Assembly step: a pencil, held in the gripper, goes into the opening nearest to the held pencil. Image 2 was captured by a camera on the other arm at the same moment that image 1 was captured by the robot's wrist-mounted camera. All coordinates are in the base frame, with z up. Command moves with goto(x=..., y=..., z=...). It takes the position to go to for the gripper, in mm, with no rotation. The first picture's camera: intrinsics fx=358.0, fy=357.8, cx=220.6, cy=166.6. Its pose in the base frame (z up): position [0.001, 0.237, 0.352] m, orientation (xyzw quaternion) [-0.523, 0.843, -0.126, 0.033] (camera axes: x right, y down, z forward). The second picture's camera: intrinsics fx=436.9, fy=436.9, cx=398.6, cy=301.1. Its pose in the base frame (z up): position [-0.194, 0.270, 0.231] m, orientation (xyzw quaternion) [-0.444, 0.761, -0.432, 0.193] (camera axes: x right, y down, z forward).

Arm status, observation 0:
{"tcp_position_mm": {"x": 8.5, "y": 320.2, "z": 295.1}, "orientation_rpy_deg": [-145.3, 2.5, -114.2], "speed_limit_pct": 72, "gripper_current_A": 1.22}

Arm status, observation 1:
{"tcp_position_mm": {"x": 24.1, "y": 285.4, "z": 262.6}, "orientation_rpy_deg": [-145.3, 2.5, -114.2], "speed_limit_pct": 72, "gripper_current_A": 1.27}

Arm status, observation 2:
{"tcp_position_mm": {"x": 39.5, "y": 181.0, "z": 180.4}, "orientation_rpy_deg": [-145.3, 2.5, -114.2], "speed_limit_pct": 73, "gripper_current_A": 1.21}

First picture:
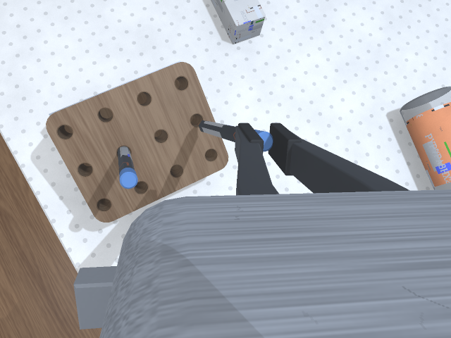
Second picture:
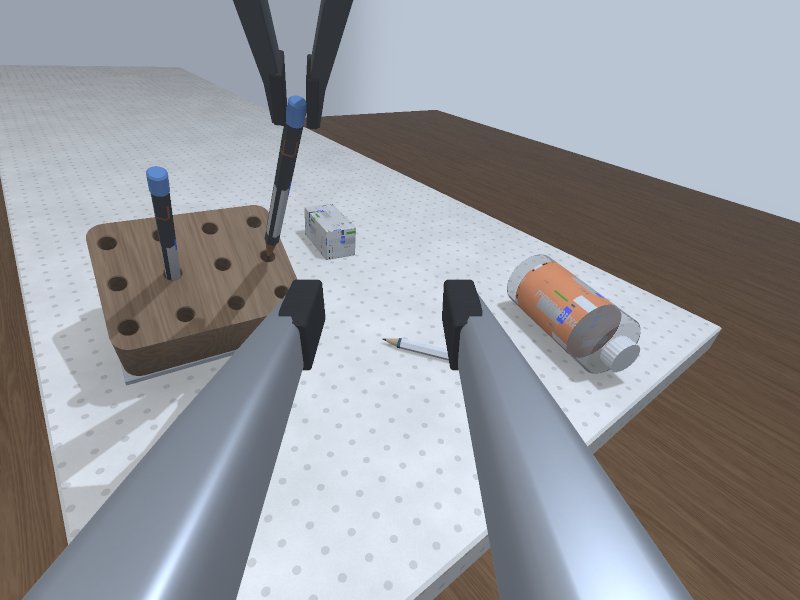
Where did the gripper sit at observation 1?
{"x": 24.1, "y": 285.4, "z": 262.6}

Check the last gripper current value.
1.21 A

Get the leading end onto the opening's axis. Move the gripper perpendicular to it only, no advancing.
goto(x=42.2, y=180.1, z=181.9)

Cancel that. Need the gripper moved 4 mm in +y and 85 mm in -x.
goto(x=-45.5, y=185.0, z=180.4)
